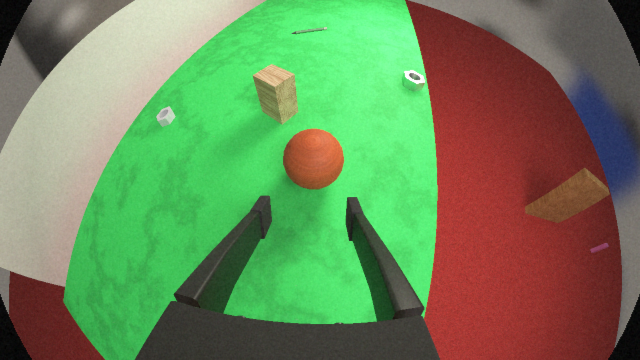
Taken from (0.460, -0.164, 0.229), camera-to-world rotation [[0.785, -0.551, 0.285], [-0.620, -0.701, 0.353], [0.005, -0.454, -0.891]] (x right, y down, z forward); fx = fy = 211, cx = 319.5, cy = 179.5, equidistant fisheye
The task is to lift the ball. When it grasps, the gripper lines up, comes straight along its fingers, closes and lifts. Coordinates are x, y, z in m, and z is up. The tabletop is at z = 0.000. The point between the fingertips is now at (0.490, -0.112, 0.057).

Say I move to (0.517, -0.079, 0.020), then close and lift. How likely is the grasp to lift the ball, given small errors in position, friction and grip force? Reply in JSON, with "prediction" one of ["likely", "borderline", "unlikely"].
{"prediction": "borderline"}
